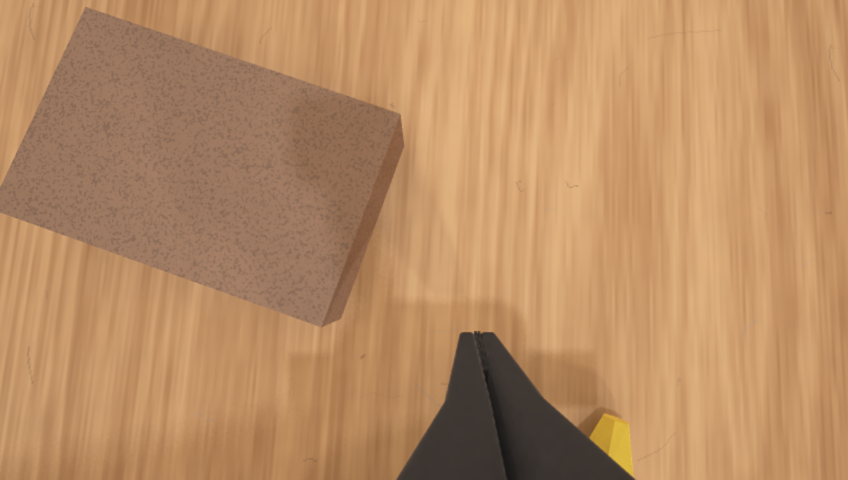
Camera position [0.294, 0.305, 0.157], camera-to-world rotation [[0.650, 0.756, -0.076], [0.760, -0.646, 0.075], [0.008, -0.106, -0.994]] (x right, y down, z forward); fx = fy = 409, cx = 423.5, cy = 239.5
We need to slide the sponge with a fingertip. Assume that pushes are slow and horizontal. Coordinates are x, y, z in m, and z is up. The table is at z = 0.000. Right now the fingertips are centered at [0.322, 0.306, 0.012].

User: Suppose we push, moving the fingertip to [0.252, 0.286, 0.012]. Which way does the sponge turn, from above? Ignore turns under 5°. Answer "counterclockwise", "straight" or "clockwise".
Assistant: straight

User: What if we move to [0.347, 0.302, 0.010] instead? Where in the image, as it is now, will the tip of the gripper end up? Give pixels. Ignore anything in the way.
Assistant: [513, 404]

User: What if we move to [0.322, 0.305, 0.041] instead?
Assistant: [485, 361]
